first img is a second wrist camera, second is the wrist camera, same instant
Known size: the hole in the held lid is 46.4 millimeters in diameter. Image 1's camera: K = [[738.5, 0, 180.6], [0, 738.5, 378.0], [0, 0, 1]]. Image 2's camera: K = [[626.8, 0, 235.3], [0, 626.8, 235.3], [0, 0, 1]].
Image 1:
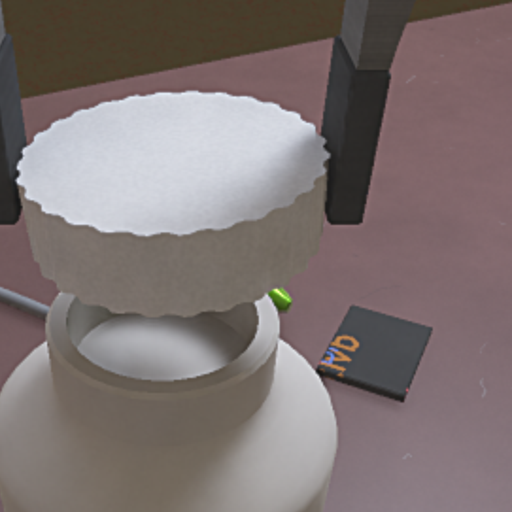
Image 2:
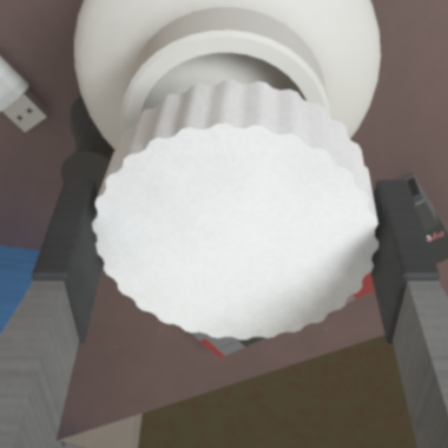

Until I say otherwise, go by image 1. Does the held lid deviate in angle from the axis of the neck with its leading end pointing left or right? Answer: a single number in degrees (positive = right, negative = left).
+3.3
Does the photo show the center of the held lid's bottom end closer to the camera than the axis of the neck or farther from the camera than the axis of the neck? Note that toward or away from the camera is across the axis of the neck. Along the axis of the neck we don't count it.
closer
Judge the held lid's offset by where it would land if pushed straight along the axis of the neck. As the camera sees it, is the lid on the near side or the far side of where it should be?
the near side
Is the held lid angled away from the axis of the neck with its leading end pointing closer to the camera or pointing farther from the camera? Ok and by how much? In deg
0.2 degrees closer
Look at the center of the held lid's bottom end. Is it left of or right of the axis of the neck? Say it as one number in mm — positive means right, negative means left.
+2.6
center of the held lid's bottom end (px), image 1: (176, 229)
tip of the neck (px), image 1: (162, 315)
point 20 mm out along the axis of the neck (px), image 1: (161, 225)
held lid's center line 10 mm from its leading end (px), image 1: (173, 176)
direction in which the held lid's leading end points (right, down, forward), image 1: [0.05, 0.74, 0.68]
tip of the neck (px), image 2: (226, 134)
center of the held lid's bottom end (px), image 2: (238, 198)
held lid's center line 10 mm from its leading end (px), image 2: (235, 232)
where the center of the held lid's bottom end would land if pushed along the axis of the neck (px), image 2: (238, 141)
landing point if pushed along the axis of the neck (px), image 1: (176, 321)
